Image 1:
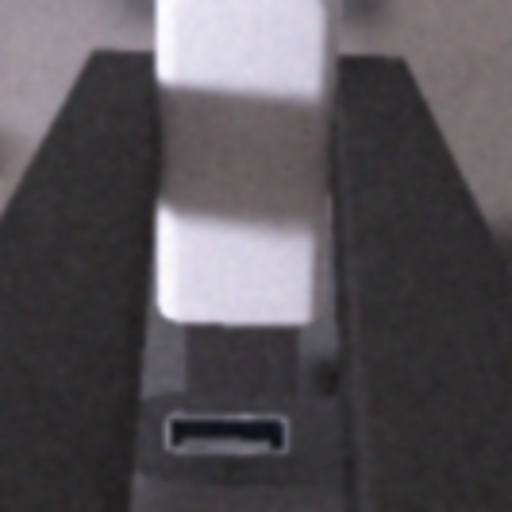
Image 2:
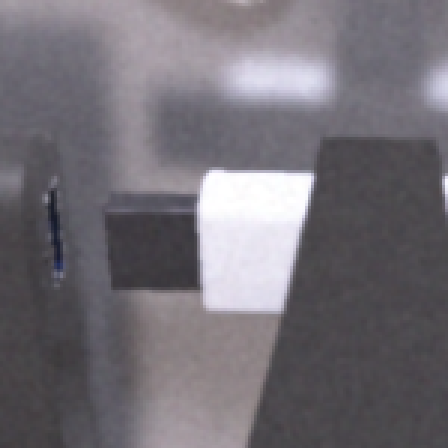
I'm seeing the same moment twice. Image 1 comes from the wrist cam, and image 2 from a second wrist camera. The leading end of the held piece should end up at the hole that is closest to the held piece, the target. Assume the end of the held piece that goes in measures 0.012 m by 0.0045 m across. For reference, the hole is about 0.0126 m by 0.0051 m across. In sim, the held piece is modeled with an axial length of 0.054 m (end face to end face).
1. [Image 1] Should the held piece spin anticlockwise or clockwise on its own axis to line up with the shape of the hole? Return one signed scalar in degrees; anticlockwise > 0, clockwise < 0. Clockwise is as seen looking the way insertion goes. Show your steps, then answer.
Across its leading end, its midline runs from (184, 382) to (296, 385)
Matched to the hole, that would run from (184, 382) to (296, 385)
So it's rolled about 0°
Final answer: 0

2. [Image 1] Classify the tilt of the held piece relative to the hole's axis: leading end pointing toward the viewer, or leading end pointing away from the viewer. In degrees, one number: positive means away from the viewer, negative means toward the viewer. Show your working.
Leading end at (240, 384)
30 mm back along its center line: (245, 150)
If it were straight, that would be at (247, 153)
The difference has a component of 2.9 px away from the viewer
At about 5.77 px/mm, that's 2.9 / 5.77 = 0.5 mm
Its tail end leans asin(0.5 / 30) = 1° that way, so its leading end points toward the viewer
Final answer: -1
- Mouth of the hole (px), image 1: (226, 433)
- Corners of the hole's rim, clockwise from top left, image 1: (170, 416), (284, 419), (284, 452), (168, 448)
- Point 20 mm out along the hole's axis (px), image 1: (230, 290)
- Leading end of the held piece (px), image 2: (110, 241)
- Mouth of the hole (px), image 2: (55, 233)
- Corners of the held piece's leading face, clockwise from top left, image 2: (109, 190), (116, 270), (110, 290), (102, 209)
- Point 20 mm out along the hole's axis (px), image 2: (215, 239)
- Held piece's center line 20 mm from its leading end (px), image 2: (268, 244)
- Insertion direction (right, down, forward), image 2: [-1.00, -0.04, 0.02]
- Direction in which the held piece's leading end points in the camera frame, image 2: [-1.00, -0.02, 0.01]
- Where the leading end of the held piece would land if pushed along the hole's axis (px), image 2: (57, 238)
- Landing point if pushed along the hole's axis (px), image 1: (239, 429)

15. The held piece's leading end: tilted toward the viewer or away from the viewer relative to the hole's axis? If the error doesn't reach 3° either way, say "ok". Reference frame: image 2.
ok
